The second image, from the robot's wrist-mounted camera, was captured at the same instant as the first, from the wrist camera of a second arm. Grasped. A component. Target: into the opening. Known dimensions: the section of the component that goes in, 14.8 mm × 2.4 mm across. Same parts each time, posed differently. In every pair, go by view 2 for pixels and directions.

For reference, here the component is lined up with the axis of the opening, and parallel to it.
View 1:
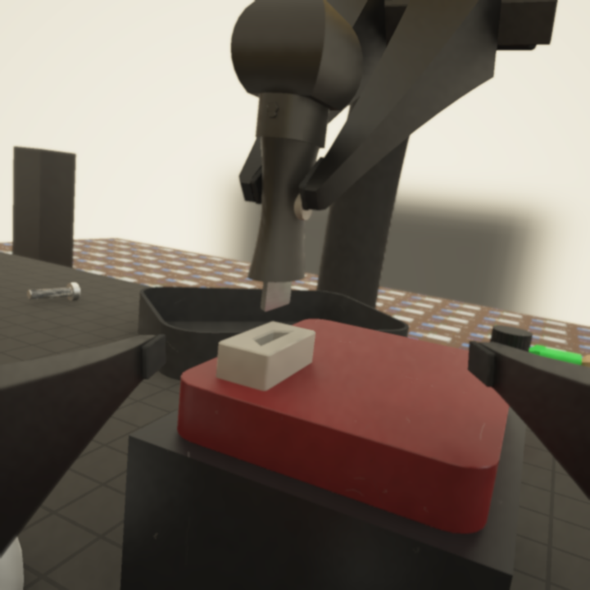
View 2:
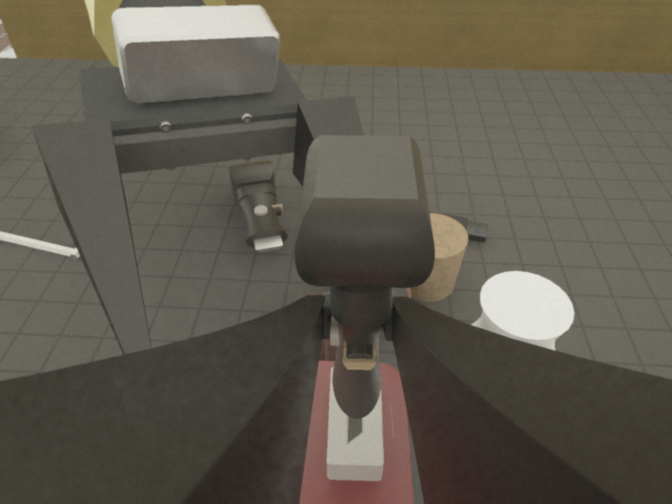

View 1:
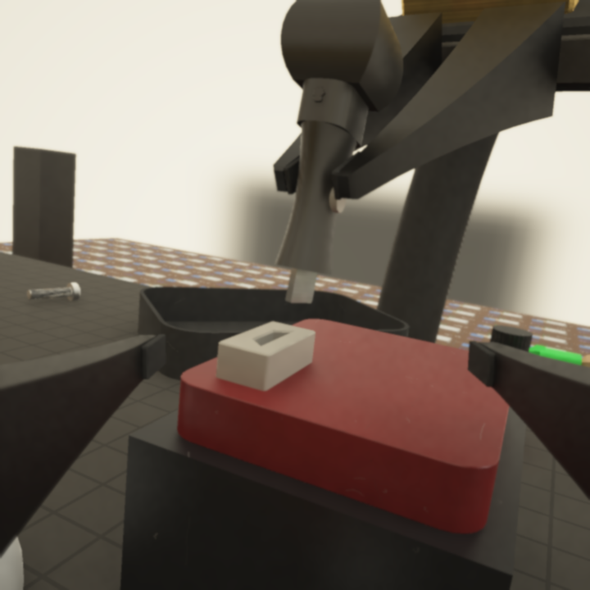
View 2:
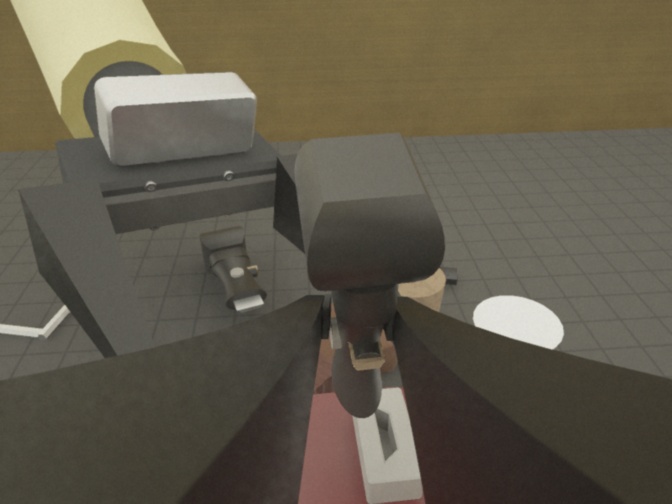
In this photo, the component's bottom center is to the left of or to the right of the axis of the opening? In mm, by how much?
left, 9 mm

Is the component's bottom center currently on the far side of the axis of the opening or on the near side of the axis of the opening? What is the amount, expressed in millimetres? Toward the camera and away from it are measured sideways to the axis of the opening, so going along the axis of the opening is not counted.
far side, 2 mm

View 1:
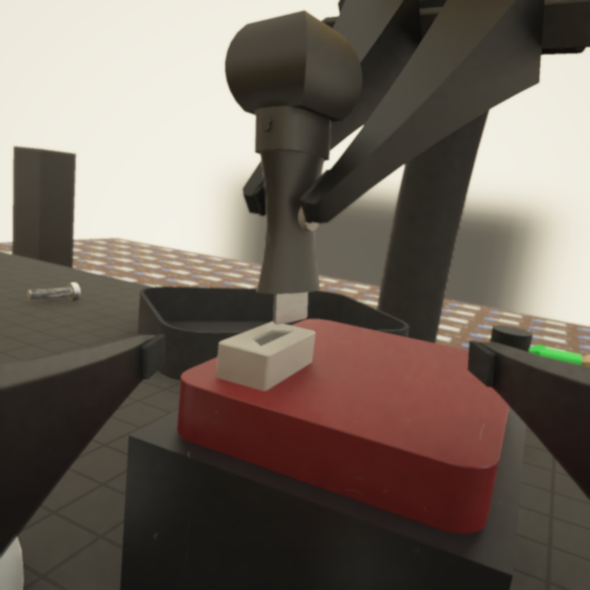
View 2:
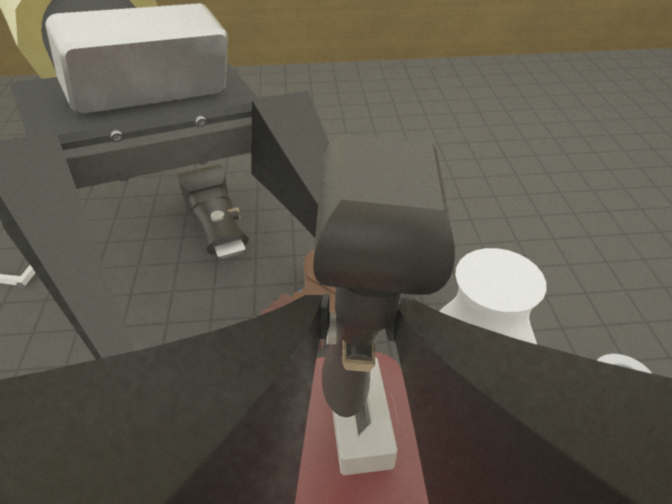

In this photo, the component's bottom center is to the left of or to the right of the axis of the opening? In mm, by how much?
left, 5 mm

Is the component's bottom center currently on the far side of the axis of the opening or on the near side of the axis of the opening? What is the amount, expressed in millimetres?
0 mm

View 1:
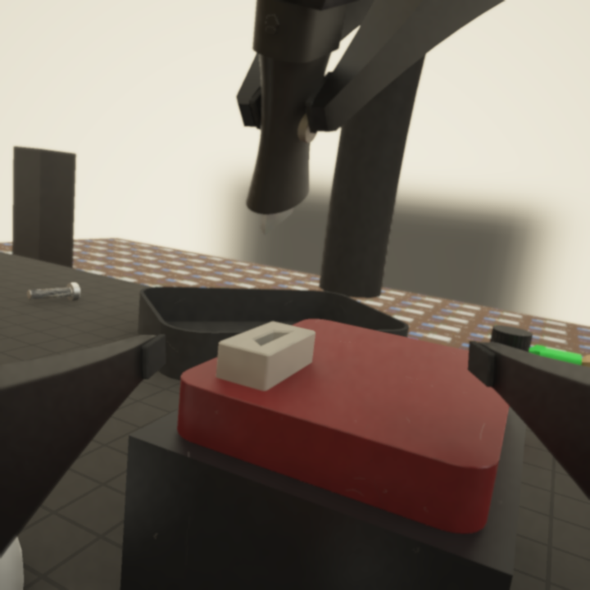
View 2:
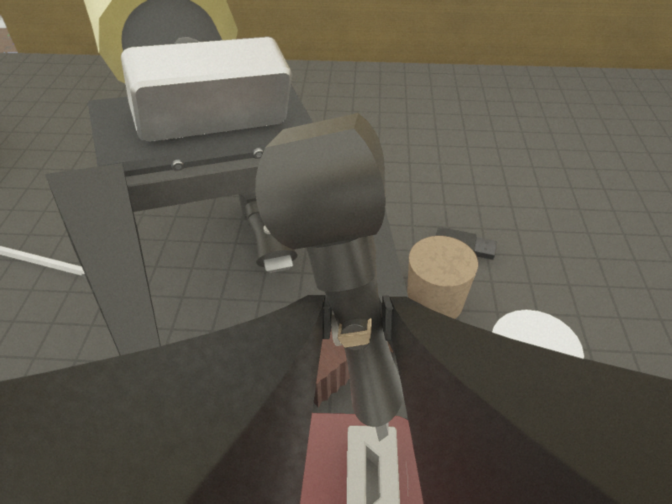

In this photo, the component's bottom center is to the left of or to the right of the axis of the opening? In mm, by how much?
right, 1 mm

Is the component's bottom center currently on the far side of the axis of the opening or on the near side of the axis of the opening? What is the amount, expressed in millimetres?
far side, 2 mm

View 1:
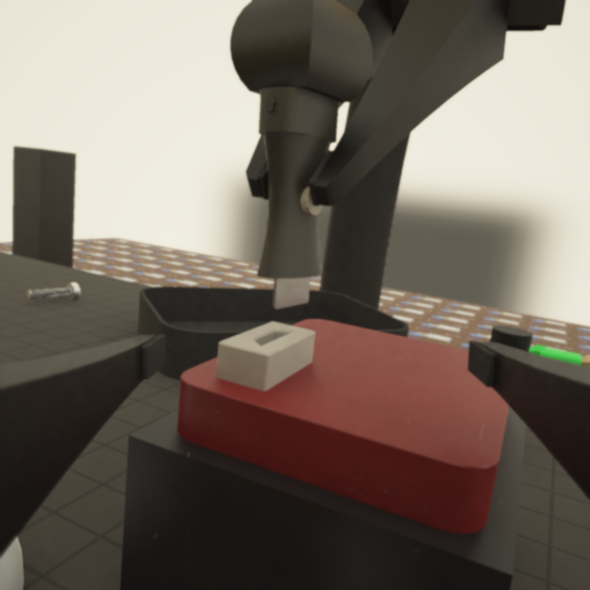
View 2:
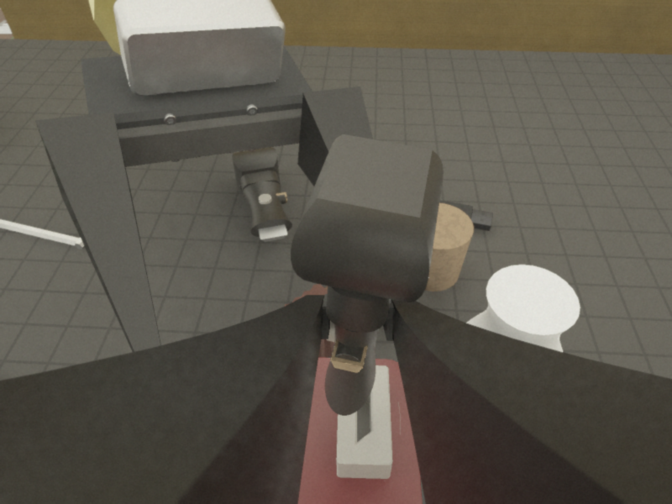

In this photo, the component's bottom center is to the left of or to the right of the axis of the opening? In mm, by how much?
left, 5 mm

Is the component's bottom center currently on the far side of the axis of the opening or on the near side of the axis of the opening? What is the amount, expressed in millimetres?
0 mm
